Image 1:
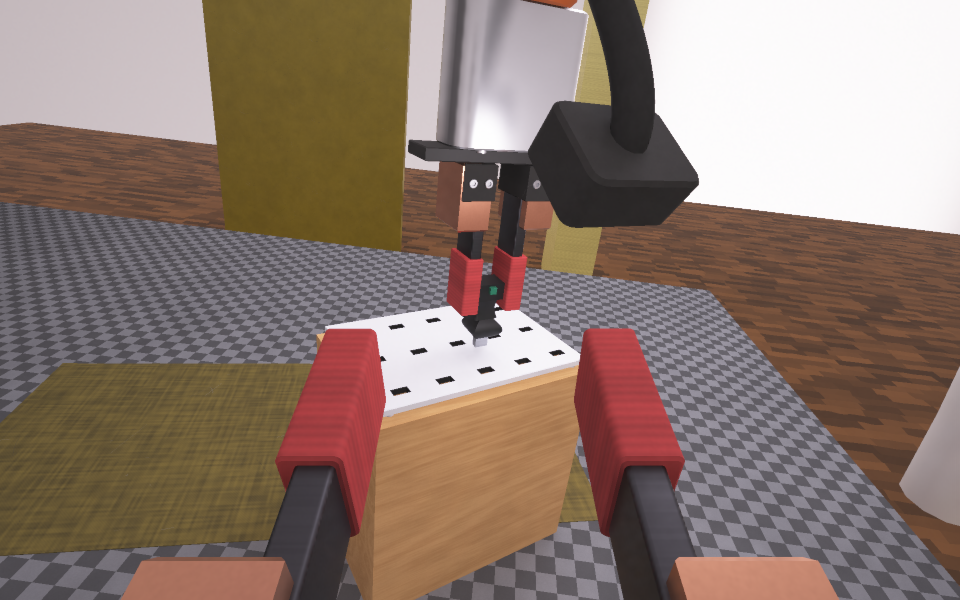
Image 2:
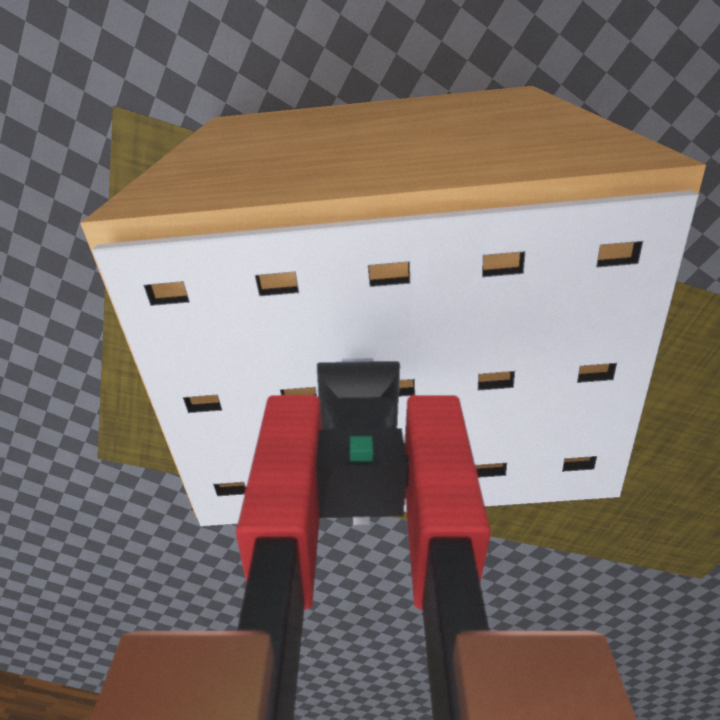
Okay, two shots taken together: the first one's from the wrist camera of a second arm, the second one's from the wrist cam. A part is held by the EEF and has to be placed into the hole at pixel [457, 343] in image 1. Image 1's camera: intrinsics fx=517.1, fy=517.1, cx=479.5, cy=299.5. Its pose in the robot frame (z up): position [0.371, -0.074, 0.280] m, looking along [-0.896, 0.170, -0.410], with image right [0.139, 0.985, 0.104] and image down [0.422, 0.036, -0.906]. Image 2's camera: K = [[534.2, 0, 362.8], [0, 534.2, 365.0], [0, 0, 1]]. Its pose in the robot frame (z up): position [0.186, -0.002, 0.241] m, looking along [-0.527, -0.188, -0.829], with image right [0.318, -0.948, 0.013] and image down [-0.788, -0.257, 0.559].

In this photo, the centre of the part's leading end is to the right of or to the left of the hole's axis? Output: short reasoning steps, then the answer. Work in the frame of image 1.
Tip at [479, 344], hole at [457, 343]
Gap along the axis ≈ 2.1 mm
Pushed straight in, it lands at [479, 348]
Its miss has a component of 22.1 px to the right
Scale that way ≈ 1.76 px/mm
Offset = 22.1 / 1.76 = 12.6 mm
Answer: right

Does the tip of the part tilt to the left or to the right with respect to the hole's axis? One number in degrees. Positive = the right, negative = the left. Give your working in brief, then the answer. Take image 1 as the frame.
Tip at [479, 344]
30 mm back along its center line: [485, 297]
If it were straight, that would be at [485, 296]
The difference has a component of 0.2 px to the left
At about 1.85 px/mm, that's 0.2 / 1.85 = 0.1 mm
Its tail end leans asin(0.1 / 30) = 0° that way
Answer: 0

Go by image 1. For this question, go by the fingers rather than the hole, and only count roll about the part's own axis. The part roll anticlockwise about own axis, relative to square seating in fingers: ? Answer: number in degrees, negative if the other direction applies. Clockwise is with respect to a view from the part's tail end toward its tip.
0

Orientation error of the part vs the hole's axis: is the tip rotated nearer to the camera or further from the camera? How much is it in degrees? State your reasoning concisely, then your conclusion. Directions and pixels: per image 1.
Tip at [479, 344]
30 mm back along its center line: [485, 297]
If it were straight, that would be at [485, 296]
The difference has a component of 0.6 px nearer to the camera
At about 0.75 px/mm, that's 0.6 / 0.75 = 0.8 mm
Its tail end leans asin(0.8 / 30) = 2° that way, so its tip points further from the camera
Answer: 2° further

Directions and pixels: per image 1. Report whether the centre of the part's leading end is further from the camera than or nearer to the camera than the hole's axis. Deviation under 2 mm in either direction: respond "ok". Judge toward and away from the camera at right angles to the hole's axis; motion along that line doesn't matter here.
nearer

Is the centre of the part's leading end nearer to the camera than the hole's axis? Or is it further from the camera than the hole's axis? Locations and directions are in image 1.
nearer

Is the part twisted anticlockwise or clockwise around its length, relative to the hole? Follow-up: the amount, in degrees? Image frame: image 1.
5° clockwise
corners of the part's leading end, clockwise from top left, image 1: [472, 344], [483, 342], [486, 345], [475, 347]
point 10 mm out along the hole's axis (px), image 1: [458, 327]
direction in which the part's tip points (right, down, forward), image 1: [-0.10, 0.90, 0.43]
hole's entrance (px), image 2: [396, 388]
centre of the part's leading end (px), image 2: [357, 364]
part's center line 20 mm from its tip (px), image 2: [359, 418]
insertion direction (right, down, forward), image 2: [-0.01, -0.56, 0.83]
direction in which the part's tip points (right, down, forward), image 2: [-0.03, -0.54, 0.84]
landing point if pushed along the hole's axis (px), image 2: [357, 359]

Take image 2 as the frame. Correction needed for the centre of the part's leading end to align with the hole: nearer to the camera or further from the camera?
further

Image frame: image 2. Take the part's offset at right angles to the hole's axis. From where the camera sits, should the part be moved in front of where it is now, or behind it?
behind
